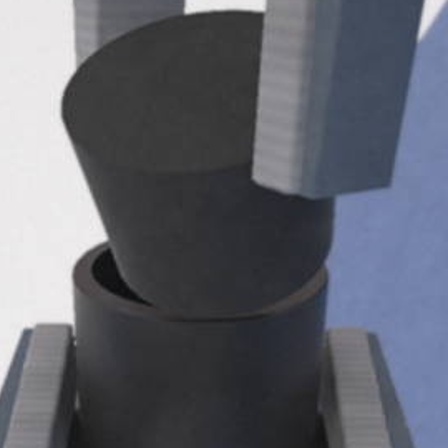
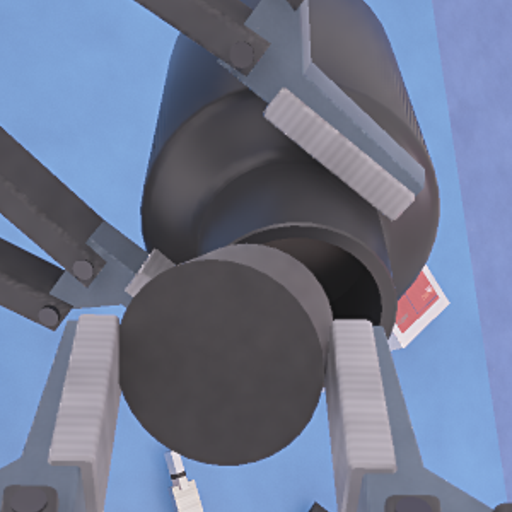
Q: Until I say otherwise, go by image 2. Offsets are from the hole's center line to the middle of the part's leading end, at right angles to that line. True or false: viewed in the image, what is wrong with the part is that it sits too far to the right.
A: False

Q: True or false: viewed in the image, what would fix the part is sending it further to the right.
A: True

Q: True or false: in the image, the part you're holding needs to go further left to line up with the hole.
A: False

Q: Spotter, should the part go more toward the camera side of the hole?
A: No

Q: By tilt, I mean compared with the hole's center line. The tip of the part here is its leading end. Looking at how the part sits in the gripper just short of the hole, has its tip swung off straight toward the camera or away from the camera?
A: Its tip has swung 21° away from the camera.

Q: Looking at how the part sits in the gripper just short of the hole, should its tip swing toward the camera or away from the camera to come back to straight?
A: Its tip should swing 21° toward the camera.

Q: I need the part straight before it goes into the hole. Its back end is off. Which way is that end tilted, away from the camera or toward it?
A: Toward the camera.

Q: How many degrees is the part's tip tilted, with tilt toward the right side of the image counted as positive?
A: 11°
